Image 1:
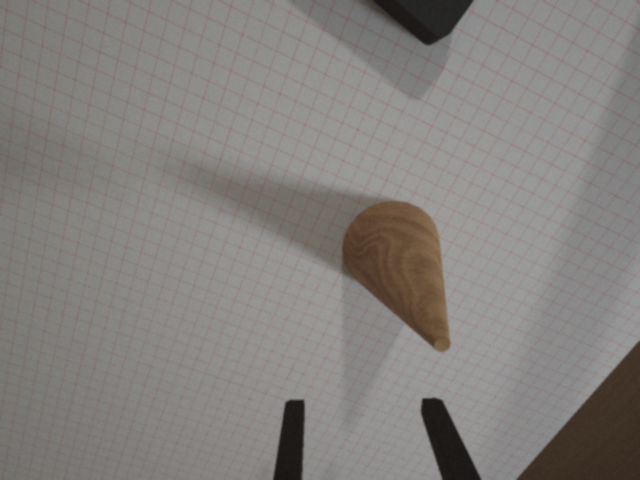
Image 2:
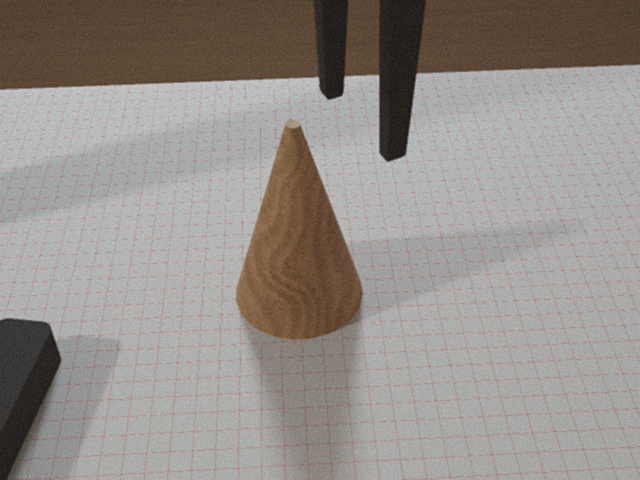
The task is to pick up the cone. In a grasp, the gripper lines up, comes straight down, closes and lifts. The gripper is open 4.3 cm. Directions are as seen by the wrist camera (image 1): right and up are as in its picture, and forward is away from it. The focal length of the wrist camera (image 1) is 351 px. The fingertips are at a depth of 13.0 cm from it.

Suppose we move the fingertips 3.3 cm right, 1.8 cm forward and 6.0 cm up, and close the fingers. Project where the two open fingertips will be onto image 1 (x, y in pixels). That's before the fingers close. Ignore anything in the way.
(386, 244) and (488, 243)

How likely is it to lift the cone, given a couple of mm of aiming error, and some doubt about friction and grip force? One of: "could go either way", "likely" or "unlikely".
unlikely
